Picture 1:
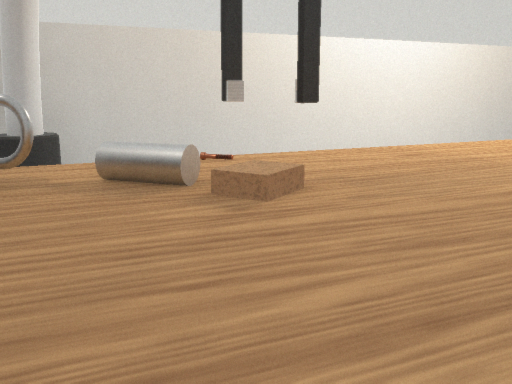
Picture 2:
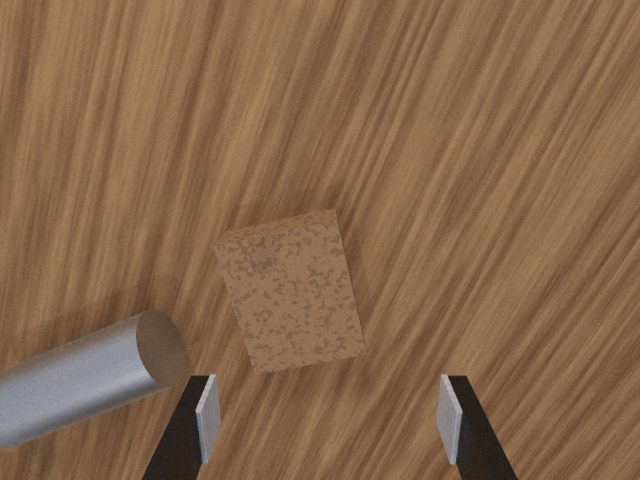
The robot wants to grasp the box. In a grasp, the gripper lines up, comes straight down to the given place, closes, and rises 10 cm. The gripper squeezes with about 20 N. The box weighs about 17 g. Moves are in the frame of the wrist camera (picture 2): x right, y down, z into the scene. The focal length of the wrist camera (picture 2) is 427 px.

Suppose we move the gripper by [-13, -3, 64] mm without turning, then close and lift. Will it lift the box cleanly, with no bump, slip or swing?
Yes.
